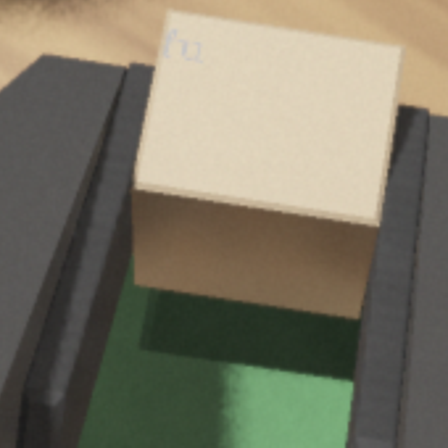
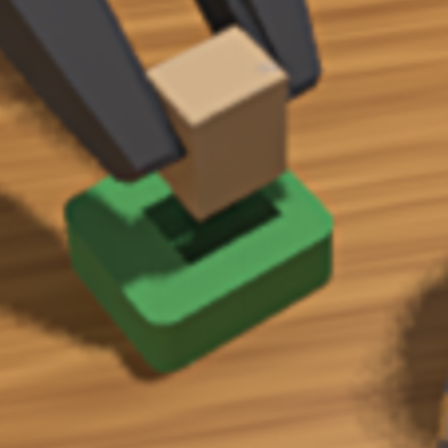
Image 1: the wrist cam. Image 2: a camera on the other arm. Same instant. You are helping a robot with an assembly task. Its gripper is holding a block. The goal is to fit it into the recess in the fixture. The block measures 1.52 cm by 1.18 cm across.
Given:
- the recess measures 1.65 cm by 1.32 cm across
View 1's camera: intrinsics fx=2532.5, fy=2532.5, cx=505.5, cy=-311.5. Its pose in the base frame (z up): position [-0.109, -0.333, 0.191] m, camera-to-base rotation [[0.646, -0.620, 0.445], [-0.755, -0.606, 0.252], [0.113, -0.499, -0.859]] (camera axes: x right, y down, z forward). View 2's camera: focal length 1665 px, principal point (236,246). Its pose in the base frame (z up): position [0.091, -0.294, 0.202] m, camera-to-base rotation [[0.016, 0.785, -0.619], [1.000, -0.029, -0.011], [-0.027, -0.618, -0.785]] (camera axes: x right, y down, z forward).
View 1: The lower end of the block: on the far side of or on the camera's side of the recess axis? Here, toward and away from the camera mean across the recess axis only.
far side

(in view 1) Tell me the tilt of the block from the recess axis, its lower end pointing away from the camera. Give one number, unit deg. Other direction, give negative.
0
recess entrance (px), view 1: (270,275)
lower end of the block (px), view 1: (261,219)
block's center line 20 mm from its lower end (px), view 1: (271,115)
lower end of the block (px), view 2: (220,172)
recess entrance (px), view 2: (212,212)
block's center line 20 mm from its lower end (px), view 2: (214,74)
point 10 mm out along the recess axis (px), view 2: (209,167)
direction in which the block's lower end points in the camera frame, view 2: [0.03, 0.62, 0.79]
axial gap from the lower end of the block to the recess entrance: 9.2 mm
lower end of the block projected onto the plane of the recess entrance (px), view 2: (222,212)
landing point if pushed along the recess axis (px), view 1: (257,260)

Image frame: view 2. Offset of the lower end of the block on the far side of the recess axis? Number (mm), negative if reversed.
-0.3
